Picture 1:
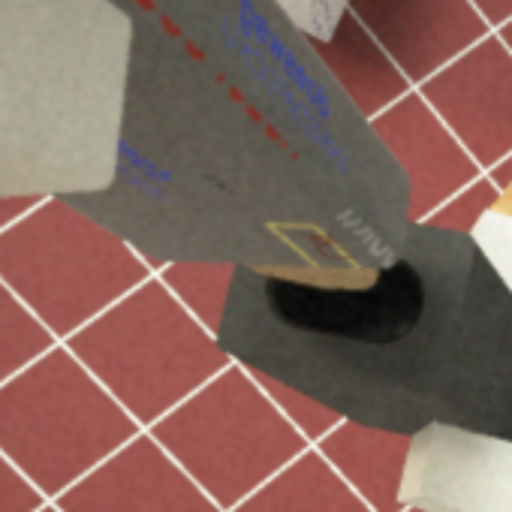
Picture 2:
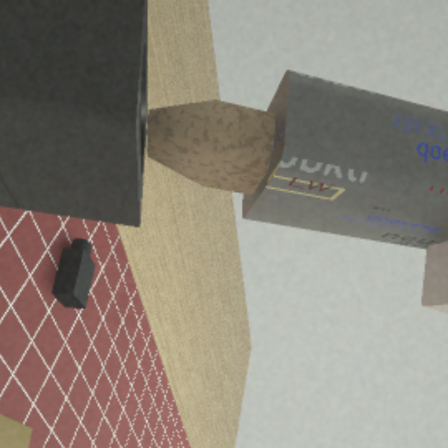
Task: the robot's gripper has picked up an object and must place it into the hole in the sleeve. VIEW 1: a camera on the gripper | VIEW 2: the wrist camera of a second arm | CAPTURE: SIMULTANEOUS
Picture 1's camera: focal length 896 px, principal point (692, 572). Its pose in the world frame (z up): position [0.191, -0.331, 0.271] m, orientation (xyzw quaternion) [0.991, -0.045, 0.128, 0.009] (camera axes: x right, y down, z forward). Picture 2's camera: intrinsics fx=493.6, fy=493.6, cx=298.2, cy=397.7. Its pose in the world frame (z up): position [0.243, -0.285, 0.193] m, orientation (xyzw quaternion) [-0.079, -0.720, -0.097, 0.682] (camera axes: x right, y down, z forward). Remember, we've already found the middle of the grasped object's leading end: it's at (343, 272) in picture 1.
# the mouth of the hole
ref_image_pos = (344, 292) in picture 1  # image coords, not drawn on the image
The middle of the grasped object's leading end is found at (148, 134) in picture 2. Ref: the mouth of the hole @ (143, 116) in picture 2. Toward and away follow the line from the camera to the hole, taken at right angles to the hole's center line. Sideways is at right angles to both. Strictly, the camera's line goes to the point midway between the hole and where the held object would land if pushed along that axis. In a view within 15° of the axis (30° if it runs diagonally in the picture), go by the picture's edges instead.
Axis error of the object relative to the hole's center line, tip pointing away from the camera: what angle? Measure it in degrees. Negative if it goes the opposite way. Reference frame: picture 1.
0
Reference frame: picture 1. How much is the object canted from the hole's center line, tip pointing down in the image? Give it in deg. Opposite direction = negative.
0
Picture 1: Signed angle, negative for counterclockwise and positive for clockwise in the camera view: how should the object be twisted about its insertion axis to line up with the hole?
8°
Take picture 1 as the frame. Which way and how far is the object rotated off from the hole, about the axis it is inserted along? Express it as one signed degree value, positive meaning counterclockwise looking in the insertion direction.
+8°
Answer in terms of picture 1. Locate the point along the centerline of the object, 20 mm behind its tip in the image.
(228, 171)
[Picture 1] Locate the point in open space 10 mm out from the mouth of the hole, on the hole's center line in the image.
(294, 250)
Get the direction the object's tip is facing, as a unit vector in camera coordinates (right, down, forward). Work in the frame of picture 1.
[0.08, 0.08, 0.99]
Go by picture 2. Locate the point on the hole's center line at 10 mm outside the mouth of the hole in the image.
(230, 134)
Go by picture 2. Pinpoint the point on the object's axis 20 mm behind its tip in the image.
(313, 168)
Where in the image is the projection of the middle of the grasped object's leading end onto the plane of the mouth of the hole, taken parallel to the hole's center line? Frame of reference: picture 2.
(142, 132)
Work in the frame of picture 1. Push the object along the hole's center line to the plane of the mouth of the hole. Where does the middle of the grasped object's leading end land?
(346, 274)
